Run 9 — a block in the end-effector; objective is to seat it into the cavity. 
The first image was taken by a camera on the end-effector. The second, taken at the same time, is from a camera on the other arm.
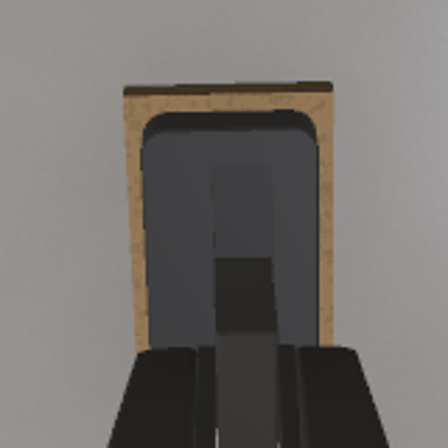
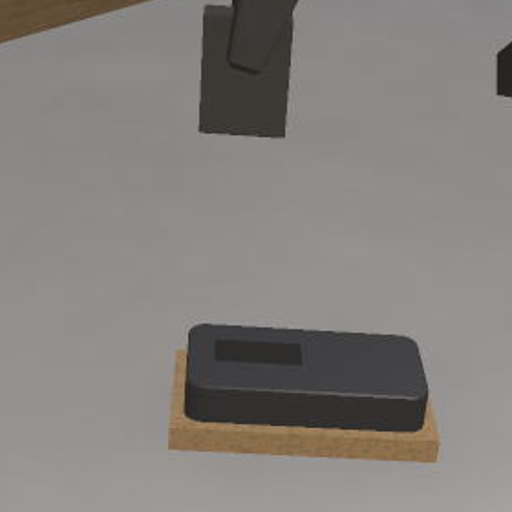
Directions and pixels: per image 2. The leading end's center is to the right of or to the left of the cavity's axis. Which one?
left

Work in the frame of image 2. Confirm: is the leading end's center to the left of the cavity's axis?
yes

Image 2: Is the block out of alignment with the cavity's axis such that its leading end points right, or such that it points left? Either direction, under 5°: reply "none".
none

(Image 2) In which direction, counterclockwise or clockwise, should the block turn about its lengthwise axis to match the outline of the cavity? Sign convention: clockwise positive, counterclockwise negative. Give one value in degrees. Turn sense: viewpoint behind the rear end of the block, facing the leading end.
0

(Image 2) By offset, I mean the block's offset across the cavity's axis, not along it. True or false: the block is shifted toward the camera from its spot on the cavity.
True

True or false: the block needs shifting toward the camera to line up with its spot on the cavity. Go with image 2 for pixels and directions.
False
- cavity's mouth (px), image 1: [242, 222]
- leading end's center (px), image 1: [243, 316]
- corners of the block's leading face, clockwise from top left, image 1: [213, 256], [271, 255], [271, 374], [216, 375]
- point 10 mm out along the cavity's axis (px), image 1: [243, 250]
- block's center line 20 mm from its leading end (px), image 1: [247, 393]
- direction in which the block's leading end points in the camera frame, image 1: [-0.02, -0.45, 0.89]
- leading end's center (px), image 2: [241, 130]
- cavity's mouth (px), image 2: [258, 352]
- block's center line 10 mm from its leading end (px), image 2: [245, 74]
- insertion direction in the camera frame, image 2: [-0.10, 0.86, 0.50]
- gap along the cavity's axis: 0.0451 m
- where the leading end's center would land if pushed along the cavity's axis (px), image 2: [226, 351]
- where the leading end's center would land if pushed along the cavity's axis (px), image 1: [238, 181]
